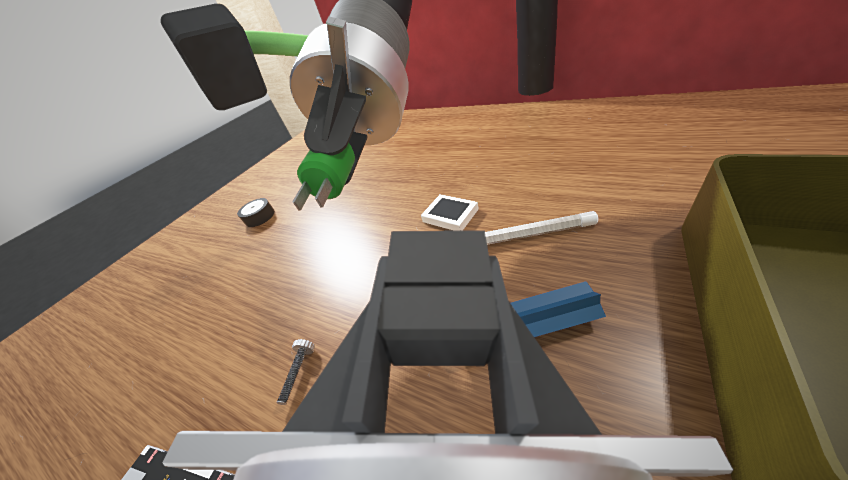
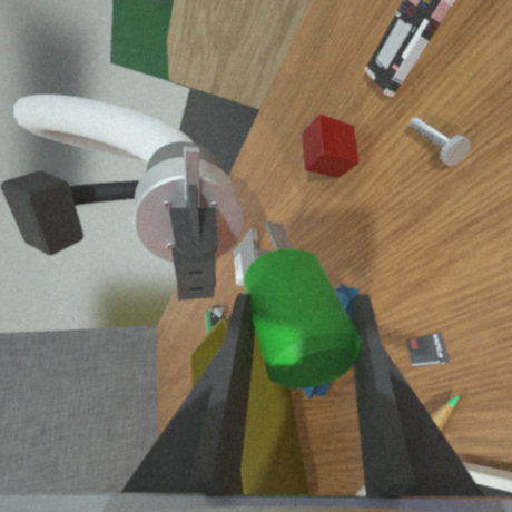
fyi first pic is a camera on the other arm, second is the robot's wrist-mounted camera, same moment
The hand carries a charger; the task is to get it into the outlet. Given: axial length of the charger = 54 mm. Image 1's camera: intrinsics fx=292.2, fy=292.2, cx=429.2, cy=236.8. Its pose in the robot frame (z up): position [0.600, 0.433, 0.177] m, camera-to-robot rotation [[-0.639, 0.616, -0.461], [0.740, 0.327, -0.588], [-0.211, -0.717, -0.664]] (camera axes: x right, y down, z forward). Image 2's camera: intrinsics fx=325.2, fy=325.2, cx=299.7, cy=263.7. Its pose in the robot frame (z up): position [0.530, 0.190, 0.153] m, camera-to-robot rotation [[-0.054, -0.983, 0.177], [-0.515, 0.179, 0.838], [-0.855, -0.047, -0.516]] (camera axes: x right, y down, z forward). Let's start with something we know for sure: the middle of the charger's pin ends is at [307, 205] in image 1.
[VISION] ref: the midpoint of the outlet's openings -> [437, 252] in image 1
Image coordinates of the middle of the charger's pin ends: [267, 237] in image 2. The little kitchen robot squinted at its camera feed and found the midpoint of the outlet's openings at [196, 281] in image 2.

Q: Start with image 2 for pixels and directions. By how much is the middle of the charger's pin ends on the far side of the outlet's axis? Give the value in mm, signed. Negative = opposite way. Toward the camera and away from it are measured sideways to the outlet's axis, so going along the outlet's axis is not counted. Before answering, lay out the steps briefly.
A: Image 2: tip at [267, 237], outlet at [196, 281]
Image 1: tip at [307, 205], outlet at [437, 252]
Let g be the gap along the axis, d the offset away from image 2's camera, and s the offset to the right in image 2
s ≈ 34.5 mm
In image 2 it looks -12.8 mm out along the axis: 0.69 g + 0.72 d - 0.09 s = -12.8
In image 1 it looks -66.4 mm across the axis (right is positive): 0.98 d - 0.21 s = -66.4
Solving: g = 48.9 mm, d = -60.4 mm
So: -60.4
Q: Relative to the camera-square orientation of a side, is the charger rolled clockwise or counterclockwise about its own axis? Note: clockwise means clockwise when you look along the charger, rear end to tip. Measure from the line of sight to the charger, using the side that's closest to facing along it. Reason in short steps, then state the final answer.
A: Across its tip, its midline runs from [259, 236] to [275, 238]
Square to the camera, that would run from [259, 240] to [275, 234]
So it's rolled about 36° clockwise
So: Clockwise
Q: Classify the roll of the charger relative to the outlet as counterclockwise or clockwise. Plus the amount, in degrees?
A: Clockwise, 10°
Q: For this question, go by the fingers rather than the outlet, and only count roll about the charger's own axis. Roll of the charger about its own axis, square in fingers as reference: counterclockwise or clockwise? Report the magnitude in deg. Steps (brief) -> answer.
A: Across its tip, its midline runs from [259, 236] to [275, 238]
Square in the fingers, that would run from [259, 239] to [276, 235]
So it's rolled about 23° clockwise
So: Clockwise, 23°
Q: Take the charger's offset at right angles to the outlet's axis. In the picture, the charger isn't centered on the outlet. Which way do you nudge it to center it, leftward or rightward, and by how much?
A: Leftward, 34.5 mm
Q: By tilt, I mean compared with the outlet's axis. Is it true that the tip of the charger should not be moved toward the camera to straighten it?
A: Yes
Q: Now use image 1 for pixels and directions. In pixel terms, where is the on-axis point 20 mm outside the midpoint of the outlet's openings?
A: [437, 212]
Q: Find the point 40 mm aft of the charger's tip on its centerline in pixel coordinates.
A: [330, 162]
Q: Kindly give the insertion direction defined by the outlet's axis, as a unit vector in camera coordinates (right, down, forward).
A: [-0.01, 0.73, -0.68]
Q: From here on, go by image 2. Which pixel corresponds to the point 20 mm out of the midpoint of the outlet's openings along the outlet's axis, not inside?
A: [199, 306]
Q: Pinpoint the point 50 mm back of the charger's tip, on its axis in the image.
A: [314, 355]
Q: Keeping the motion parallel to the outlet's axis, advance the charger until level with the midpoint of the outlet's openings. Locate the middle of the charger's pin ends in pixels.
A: [242, 175]
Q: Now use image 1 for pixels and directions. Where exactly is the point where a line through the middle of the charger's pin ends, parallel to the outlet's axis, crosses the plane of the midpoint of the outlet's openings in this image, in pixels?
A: [270, 288]
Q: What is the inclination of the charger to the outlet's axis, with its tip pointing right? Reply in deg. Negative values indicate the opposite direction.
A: -3
